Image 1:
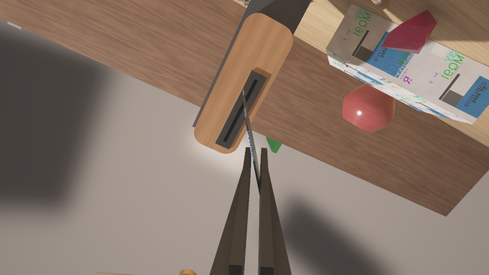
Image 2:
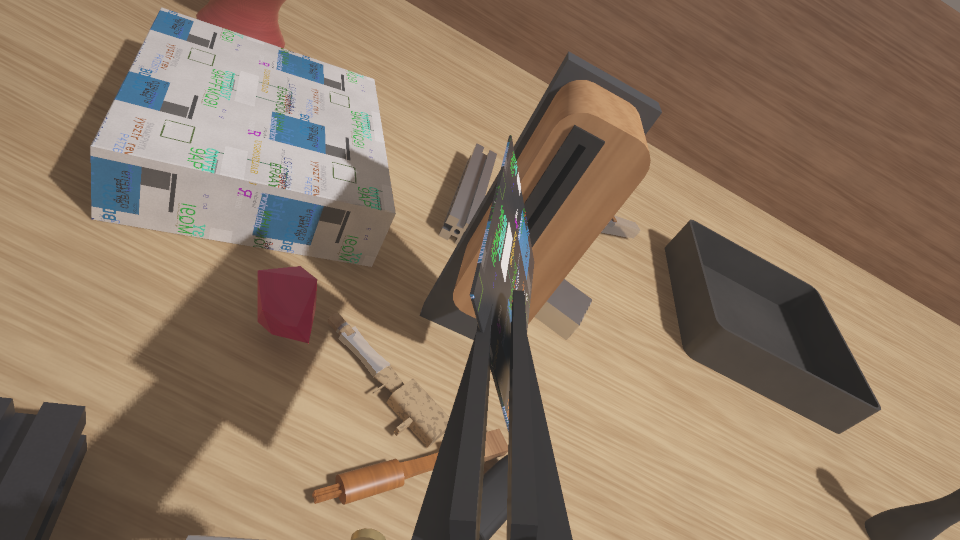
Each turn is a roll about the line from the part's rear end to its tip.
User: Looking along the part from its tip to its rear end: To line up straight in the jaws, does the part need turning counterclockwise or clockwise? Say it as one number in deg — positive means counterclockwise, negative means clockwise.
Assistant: +12
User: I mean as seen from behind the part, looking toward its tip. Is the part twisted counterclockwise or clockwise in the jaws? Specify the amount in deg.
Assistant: Counterclockwise, 12 degrees
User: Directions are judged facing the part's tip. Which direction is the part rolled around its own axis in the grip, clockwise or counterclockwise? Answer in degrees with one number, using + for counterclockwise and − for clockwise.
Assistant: -12
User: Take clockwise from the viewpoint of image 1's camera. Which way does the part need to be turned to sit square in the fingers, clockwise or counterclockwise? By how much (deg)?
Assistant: Clockwise, 12 degrees
